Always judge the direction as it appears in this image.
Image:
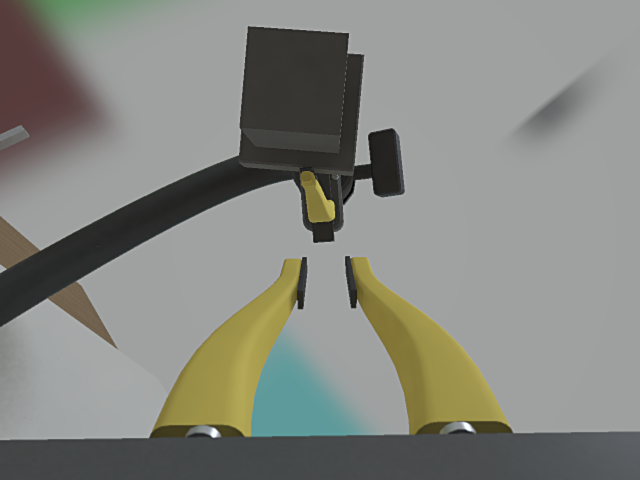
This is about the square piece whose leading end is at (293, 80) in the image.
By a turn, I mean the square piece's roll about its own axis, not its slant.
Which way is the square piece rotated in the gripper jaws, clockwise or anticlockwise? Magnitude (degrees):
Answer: 9 degrees clockwise
